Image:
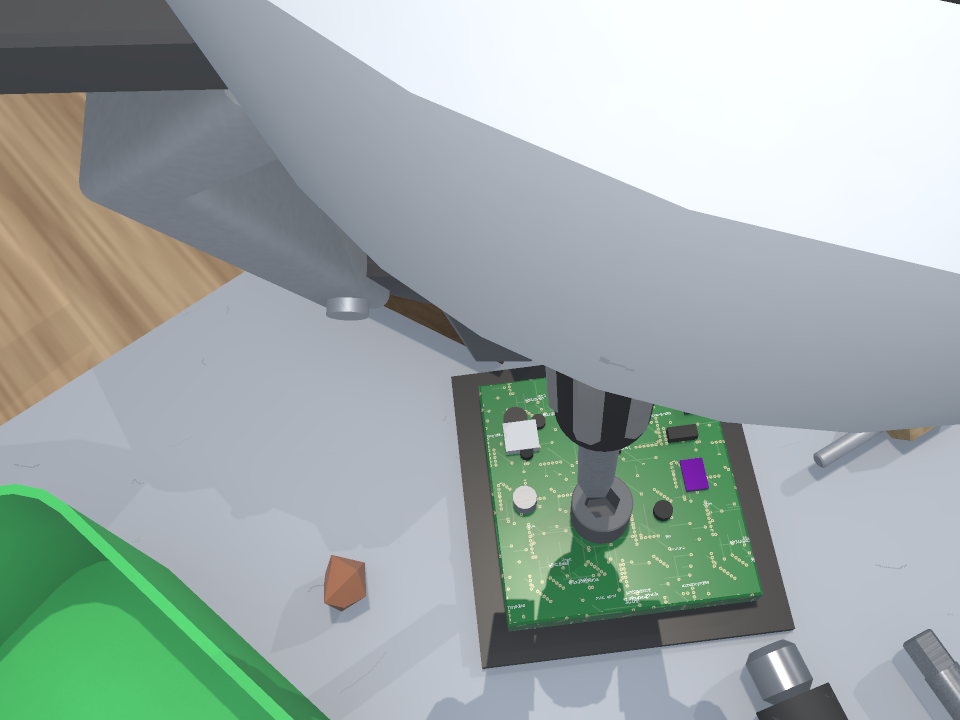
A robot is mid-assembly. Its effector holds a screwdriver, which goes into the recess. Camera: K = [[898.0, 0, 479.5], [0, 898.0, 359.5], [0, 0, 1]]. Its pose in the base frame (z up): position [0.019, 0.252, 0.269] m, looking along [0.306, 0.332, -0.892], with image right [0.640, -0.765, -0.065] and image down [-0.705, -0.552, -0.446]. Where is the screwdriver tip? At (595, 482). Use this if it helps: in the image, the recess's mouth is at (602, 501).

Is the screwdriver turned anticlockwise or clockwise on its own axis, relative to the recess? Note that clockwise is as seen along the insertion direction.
Clockwise
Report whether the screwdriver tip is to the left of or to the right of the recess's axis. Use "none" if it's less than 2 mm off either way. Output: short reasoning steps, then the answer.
Tip at (595, 482), recess at (602, 501)
Gap along the axis ≈ 12.0 mm
Pushed straight in, it lands at (593, 496)
Its miss has a component of 9.7 px to the left
Scale that way ≈ 3.61 px/mm
Offset = 9.7 / 3.61 = 2.7 mm
Final answer: Left
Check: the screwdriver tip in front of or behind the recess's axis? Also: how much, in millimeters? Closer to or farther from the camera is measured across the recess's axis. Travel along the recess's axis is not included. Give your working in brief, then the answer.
Tip at (595, 482), recess at (602, 501)
Gap along the axis ≈ 12.0 mm
Pushed straight in, it lands at (593, 496)
Its miss has a component of 3.0 px away from the viewer
Scale that way ≈ 3.42 px/mm
Offset = 3.0 / 3.42 = 0.9 mm
Final answer: Behind, 0.9 mm
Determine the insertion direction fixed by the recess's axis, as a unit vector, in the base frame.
[0.00, 0.00, -1.00]
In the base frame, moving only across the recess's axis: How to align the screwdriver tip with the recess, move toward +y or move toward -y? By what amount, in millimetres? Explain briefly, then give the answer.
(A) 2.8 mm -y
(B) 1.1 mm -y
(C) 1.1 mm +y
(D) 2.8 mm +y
Move to the right ≈ 2.7 mm, along [0.46, -0.89, 0.00]
Move away from the viewer ≈ -0.9 mm, along [0.89, 0.46, 0.00]
y: 2.7 × -0.89 + -0.9 × 0.46 = -2.8 mm
Final answer: A
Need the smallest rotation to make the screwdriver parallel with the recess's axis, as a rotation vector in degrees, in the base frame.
[-1, 4, 0]
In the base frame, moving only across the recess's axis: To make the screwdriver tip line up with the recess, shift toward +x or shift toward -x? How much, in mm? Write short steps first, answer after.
Move to the right ≈ 2.7 mm, along [0.46, -0.89, 0.00]
Move away from the viewer ≈ -0.9 mm, along [0.89, 0.46, 0.00]
x: 2.7 × 0.46 + -0.9 × 0.89 = 0.4 mm
Final answer: +x, 0.4 mm
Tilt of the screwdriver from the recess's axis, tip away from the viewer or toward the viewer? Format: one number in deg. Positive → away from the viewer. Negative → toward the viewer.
+4
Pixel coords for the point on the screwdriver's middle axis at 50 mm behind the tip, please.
(601, 423)
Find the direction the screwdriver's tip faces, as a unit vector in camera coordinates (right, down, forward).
[0.09, 0.38, 0.92]
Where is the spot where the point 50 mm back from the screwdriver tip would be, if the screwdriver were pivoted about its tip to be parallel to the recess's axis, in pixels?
(606, 409)
